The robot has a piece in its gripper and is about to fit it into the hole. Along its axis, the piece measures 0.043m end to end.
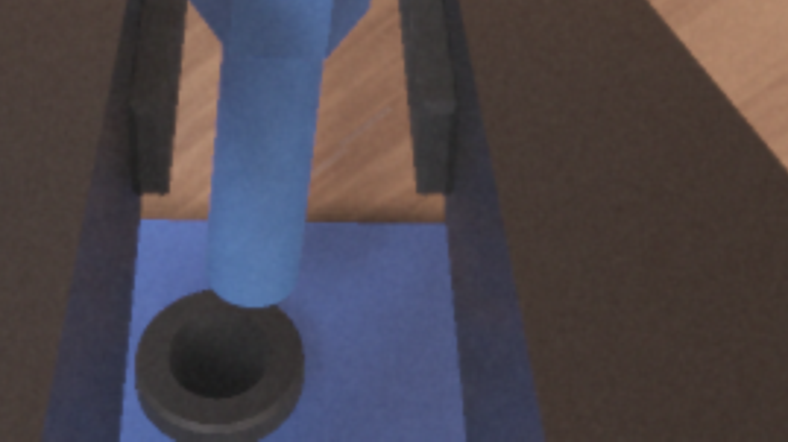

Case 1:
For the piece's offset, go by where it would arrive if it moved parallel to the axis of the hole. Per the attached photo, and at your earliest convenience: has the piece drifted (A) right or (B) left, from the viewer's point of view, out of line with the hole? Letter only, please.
A
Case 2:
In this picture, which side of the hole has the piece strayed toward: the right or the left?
It has strayed toward the right.
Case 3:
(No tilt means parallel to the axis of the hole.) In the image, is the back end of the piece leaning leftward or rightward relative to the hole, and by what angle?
Rightward, 5°
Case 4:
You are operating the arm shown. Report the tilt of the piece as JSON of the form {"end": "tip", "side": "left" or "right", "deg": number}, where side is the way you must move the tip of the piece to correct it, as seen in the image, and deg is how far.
{"end": "tip", "side": "right", "deg": 5}
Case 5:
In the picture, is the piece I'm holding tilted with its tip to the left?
Yes
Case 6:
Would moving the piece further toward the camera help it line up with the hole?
Yes
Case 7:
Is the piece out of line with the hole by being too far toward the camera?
No
